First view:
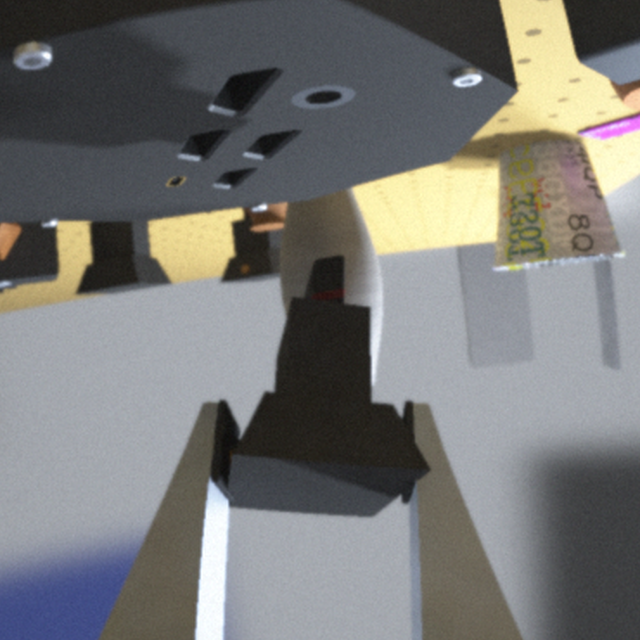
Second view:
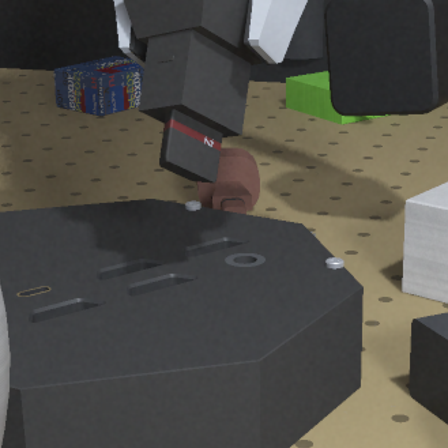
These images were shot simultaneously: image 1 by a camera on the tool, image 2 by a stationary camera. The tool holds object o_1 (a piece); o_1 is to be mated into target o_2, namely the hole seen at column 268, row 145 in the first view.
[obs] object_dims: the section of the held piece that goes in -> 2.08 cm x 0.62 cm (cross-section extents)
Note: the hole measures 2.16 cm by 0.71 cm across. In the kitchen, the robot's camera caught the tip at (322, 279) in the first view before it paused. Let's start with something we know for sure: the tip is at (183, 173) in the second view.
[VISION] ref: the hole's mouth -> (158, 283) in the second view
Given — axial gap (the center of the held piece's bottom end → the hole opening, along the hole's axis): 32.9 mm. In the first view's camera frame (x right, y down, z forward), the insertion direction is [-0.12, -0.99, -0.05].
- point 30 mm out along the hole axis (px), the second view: (153, 180)
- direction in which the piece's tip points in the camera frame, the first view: [0.00, -0.87, 0.49]
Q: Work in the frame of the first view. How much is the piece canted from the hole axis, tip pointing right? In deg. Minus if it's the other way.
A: +8
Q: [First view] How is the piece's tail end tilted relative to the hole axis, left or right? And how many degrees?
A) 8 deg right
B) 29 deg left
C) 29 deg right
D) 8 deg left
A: D
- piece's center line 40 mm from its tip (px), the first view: (316, 448)
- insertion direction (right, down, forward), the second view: [0.01, 0.91, 0.41]
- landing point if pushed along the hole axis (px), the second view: (187, 286)
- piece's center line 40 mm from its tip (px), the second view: (203, 33)
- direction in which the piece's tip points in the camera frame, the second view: [-0.13, 0.98, -0.14]
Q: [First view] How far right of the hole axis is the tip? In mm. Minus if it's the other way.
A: +9
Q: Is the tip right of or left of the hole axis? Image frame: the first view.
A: right
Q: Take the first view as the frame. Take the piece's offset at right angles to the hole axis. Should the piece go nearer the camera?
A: No
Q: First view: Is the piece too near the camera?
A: Yes
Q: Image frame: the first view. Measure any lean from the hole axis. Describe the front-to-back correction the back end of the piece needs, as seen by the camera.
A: Leaning away from the camera
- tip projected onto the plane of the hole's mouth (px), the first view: (306, 139)
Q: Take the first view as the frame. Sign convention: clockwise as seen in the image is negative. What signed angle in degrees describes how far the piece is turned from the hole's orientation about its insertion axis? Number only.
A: 12
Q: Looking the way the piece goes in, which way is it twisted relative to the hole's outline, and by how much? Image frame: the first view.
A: Counterclockwise, 12°
